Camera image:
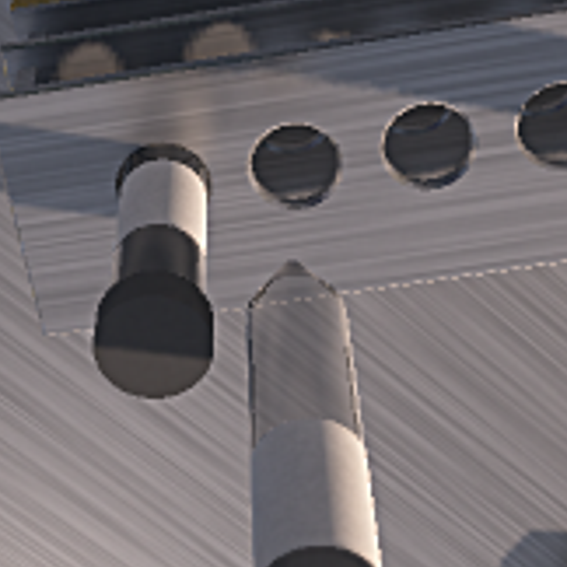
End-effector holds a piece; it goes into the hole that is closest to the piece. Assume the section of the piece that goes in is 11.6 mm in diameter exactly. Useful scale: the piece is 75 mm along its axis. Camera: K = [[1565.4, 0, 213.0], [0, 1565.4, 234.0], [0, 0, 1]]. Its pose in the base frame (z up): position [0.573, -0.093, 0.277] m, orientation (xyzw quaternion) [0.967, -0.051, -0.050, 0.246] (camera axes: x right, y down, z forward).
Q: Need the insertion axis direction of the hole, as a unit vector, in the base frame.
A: [-0.07, 0.00, -1.00]
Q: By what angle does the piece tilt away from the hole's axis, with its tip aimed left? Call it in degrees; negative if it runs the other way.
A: 0
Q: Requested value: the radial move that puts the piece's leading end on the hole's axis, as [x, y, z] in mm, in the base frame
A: [1.7, -0.6, -0.1]
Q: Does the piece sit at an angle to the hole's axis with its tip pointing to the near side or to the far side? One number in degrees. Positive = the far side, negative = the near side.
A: -2
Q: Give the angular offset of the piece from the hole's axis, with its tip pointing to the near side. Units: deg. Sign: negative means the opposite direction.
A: 2
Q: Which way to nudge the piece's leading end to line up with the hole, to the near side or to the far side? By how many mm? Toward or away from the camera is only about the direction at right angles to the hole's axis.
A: 0.5 mm to the far side
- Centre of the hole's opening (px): [295, 166]
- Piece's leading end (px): [292, 270]
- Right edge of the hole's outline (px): [339, 162]
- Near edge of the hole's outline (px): [291, 126]
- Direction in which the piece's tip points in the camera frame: [0.00, -0.51, 0.86]
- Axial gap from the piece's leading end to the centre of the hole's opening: 29.6 mm
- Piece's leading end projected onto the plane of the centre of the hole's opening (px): [282, 164]
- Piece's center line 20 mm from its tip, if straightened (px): [300, 361]
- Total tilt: 2 degrees
